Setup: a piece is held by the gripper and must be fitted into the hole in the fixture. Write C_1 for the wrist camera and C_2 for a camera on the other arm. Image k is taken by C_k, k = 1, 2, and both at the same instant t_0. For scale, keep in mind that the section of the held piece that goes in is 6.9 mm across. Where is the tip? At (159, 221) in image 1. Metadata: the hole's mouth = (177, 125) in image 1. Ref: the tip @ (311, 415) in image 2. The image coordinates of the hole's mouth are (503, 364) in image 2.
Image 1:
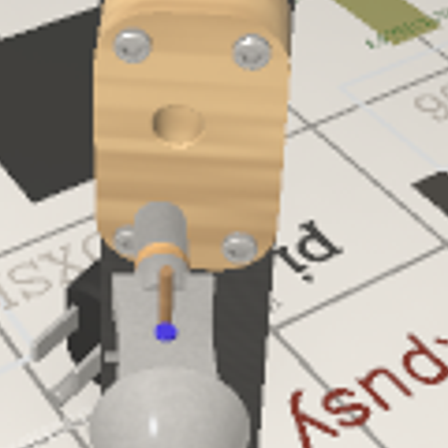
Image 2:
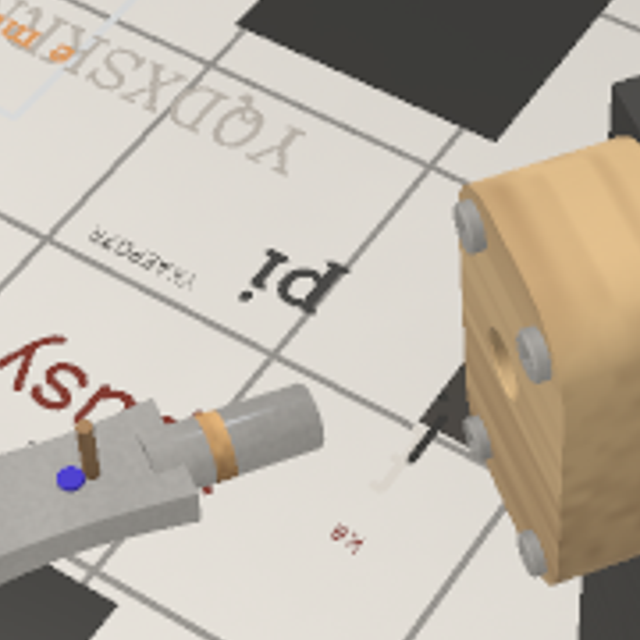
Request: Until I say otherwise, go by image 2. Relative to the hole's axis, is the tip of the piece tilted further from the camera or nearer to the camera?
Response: Further
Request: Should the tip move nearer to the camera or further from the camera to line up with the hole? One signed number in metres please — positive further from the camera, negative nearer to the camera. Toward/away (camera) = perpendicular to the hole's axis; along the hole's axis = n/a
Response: -0.0008
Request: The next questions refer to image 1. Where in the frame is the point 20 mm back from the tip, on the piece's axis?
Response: (164, 321)
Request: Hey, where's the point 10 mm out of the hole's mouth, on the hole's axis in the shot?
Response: (174, 171)
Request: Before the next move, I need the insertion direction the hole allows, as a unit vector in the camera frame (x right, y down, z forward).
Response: [0.12, -0.52, 0.85]
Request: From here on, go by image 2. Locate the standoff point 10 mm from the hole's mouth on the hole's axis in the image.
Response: (410, 394)
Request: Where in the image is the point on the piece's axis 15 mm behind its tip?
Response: (168, 461)
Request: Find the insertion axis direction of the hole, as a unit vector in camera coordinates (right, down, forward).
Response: [0.93, -0.33, 0.16]
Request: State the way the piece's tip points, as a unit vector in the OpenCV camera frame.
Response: [0.89, -0.33, 0.31]
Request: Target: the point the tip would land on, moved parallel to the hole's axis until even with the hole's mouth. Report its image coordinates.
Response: (498, 353)
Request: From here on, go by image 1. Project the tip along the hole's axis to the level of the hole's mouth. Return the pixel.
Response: (168, 125)
